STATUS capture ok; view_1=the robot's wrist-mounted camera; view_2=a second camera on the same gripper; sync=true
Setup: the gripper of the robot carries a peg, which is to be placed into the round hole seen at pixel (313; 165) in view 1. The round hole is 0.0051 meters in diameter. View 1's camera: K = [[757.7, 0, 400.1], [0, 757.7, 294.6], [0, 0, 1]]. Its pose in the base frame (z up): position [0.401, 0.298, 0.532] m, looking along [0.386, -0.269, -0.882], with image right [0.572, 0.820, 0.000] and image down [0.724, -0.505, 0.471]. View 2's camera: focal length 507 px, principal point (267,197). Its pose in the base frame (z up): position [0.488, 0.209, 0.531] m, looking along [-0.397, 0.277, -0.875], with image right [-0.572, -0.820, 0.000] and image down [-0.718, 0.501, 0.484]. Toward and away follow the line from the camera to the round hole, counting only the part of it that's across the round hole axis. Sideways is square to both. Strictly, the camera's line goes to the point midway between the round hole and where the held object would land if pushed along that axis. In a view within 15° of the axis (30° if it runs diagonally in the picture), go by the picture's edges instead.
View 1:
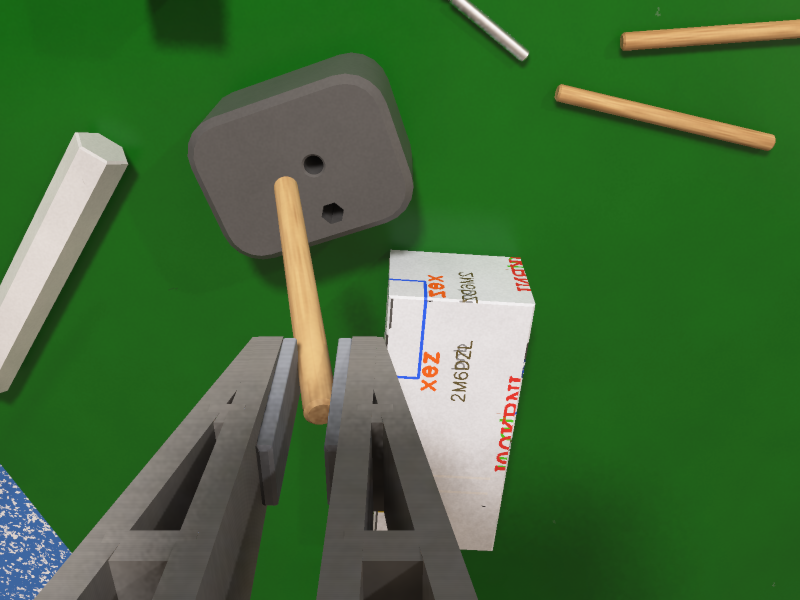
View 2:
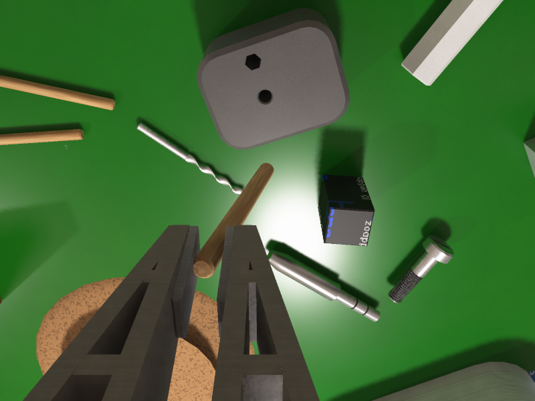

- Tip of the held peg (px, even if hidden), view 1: (285,185)
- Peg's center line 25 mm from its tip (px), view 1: (296,252)
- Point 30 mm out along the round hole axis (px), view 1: (299,209)
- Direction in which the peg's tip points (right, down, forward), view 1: [-0.19, -0.58, 0.79]
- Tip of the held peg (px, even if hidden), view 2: (266,169)
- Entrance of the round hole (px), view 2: (265,96)
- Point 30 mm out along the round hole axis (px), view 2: (264,125)
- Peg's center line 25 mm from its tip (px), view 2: (248,197)
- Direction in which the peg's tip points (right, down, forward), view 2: [0.19, -0.35, 0.92]
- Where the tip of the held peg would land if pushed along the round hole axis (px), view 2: (267,121)
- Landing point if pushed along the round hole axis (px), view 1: (308,127)
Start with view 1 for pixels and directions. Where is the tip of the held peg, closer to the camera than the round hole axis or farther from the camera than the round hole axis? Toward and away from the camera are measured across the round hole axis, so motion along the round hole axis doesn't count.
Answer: Closer
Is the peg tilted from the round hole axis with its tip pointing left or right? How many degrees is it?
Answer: 13.3 degrees left
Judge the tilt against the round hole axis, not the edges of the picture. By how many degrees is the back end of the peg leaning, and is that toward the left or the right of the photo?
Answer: 13.3°, toward the right.
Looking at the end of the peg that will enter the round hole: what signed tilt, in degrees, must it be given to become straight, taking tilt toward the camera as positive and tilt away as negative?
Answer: -3.4°
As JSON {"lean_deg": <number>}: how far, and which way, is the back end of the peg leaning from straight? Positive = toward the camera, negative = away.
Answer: {"lean_deg": -3.4}
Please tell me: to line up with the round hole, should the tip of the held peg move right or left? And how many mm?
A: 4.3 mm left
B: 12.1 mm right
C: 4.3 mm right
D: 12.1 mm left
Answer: C
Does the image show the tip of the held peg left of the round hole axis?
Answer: Yes
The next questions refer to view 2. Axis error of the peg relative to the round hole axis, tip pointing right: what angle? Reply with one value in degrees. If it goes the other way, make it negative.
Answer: 11.2
